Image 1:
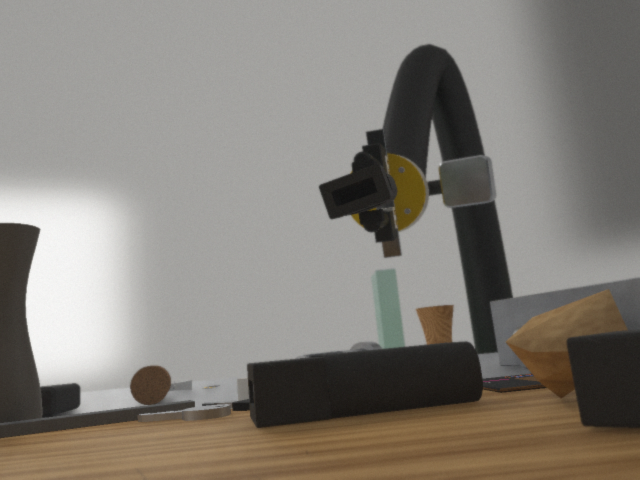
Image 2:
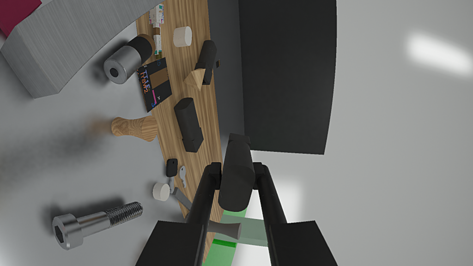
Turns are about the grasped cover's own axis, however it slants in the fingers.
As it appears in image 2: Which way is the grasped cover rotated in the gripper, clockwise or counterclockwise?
clockwise

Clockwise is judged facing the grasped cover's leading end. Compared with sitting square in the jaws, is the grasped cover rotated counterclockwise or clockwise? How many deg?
counterclockwise, 11°

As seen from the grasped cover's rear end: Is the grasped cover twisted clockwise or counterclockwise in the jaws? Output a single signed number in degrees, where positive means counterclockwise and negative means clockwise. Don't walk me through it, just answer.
-11

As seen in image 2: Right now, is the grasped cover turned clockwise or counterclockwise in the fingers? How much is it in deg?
clockwise, 11°
